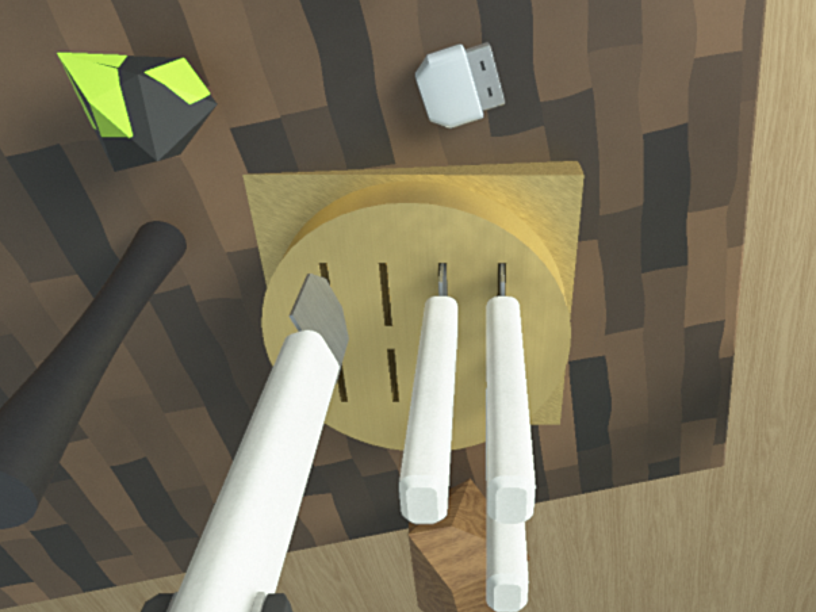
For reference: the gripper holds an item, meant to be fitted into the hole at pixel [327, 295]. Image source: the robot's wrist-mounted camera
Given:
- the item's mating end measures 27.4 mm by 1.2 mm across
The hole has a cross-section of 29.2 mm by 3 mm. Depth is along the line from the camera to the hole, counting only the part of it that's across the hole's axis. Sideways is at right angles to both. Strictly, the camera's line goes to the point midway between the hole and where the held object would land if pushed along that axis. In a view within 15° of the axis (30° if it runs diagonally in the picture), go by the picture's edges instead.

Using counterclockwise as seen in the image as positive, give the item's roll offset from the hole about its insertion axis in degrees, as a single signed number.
19

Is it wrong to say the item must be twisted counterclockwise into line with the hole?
Yes

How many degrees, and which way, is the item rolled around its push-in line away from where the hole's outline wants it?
19° counterclockwise.

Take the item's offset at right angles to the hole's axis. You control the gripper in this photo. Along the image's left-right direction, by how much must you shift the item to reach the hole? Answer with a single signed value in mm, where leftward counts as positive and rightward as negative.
+1.7 mm

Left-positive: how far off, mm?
-1.7 mm

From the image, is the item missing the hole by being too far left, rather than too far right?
No

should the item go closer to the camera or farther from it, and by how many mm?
farther from the camera, 20.6 mm
